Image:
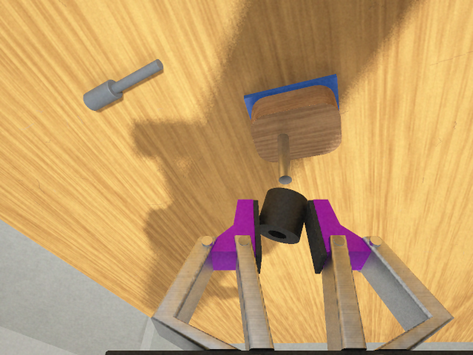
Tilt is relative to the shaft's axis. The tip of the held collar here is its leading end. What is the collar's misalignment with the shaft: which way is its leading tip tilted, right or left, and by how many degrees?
Right, 17 degrees

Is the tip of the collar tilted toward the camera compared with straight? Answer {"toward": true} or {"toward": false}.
{"toward": true}
